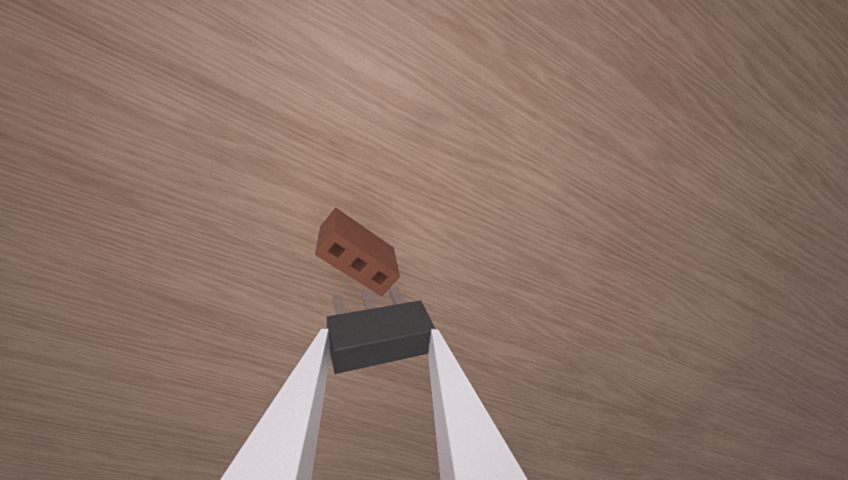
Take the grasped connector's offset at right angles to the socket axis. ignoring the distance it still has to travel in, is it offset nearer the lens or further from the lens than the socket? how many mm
further from the lens, 5 mm
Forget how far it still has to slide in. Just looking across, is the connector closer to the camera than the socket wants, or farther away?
farther away
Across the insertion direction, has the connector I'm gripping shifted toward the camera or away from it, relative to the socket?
It has shifted away from the camera.
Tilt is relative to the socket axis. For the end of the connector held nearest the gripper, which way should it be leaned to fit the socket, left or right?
left
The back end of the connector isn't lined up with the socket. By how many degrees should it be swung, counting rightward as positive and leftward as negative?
-11°
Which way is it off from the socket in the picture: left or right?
Right
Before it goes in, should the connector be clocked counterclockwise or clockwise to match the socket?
clockwise
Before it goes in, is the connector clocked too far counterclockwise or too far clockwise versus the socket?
counterclockwise
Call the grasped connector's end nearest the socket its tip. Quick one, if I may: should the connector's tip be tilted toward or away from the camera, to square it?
Away
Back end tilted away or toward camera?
away
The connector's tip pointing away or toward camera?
toward
